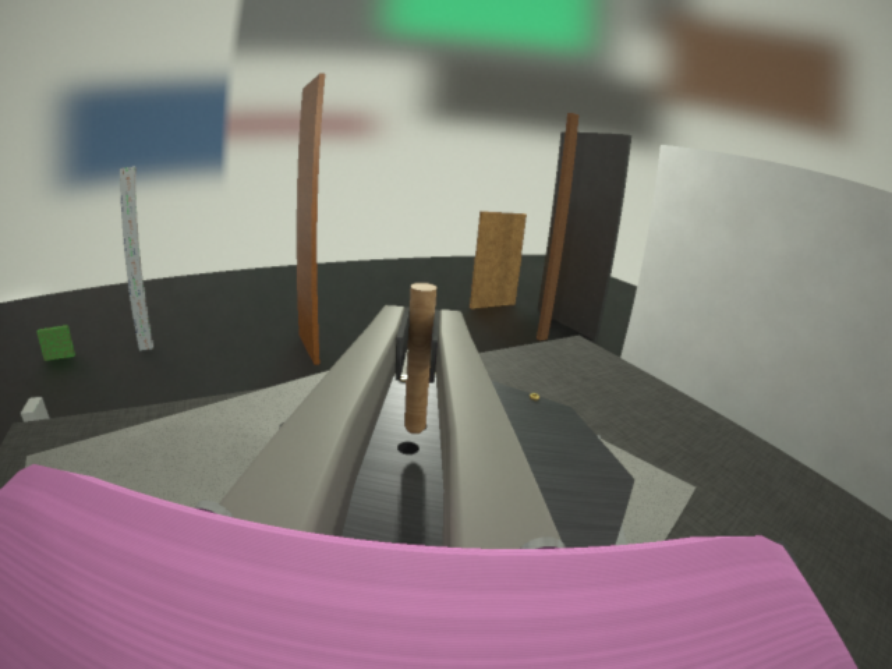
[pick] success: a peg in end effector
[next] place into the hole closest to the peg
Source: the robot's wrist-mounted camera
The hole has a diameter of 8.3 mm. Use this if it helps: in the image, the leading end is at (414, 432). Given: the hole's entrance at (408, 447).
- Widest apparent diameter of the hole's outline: 23 px
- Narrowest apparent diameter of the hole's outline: 14 px
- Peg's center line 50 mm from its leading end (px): (422, 301)
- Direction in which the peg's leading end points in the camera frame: [-0.08, 0.92, 0.38]
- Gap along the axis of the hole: 5.6 mm
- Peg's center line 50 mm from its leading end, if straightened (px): (422, 301)
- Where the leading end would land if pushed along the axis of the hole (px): (414, 444)
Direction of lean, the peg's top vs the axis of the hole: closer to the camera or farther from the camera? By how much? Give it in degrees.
0°
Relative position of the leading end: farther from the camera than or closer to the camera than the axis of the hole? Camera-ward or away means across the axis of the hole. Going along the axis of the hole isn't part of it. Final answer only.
Farther
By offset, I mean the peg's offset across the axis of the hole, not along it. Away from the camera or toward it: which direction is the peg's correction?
Toward the camera.
